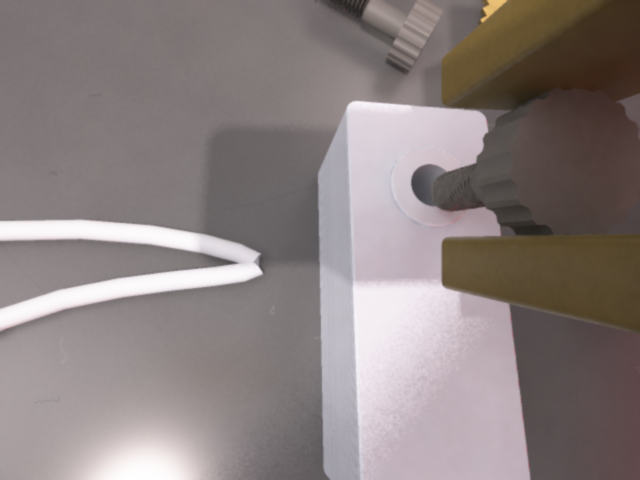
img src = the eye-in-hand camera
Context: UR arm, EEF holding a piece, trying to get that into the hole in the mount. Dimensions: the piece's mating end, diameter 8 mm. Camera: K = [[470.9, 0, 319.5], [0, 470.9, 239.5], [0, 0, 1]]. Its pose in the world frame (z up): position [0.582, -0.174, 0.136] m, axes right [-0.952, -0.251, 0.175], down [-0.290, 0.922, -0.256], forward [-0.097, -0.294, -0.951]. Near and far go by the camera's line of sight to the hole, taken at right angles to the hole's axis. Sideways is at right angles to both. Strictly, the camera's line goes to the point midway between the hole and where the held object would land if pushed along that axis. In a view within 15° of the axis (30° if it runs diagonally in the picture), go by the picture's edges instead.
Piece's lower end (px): (448, 192)
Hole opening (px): (432, 185)
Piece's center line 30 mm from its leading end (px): (545, 170)
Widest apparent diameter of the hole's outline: 45 px
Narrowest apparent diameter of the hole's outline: 39 px
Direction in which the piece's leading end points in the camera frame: [-0.18, 0.00, 0.98]
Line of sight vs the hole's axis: 31.8°
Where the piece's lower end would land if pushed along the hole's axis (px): (442, 197)
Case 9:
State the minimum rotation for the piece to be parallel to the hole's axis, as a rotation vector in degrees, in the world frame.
[14, 4, 0]
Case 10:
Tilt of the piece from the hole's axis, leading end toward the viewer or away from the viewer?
Away
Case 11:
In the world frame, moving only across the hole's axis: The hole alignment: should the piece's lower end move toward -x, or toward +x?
+x
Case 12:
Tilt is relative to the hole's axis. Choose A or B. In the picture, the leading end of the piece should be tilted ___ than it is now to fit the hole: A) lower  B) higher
A
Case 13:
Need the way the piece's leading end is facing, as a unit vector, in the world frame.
[0.07, -0.25, -0.97]
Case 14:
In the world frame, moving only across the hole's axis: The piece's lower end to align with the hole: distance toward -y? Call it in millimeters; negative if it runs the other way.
1.9
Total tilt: 14.8°
